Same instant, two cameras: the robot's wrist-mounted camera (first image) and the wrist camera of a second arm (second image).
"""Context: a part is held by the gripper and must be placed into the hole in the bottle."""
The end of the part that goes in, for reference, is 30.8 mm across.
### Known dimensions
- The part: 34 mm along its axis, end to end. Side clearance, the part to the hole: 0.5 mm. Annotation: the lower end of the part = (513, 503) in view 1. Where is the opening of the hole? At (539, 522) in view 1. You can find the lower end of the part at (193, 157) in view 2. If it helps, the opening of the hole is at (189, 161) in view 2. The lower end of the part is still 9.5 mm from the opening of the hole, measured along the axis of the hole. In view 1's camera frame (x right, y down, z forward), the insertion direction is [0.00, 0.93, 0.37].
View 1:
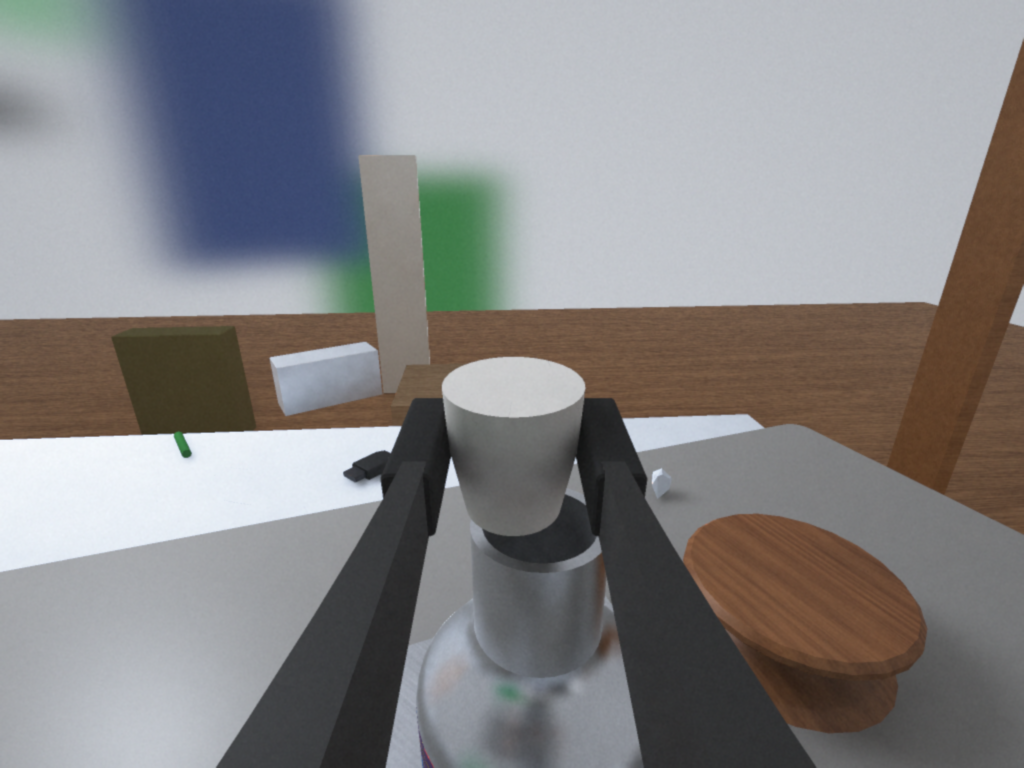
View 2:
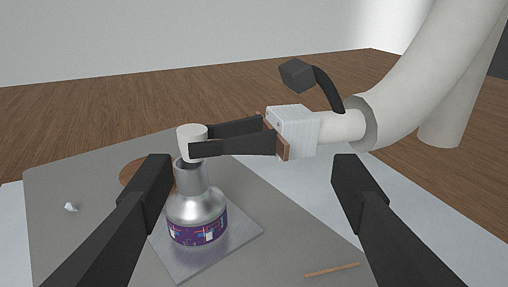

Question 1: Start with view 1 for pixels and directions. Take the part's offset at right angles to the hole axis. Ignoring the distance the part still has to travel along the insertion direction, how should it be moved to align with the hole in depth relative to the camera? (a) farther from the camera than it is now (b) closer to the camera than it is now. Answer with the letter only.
a
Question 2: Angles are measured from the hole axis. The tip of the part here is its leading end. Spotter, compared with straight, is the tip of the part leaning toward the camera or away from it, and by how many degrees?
Away from the camera, 3.3°
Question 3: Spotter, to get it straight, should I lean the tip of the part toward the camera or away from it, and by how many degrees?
Toward the camera, 3.3°
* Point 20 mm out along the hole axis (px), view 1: (541, 458)
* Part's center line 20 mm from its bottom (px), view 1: (513, 436)
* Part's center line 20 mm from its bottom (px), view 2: (192, 141)
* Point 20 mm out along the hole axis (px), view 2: (187, 146)
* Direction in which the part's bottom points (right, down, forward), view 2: [-0.04, 0.88, 0.47]
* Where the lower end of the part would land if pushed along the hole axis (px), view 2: (194, 164)
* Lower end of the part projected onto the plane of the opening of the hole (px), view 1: (513, 533)
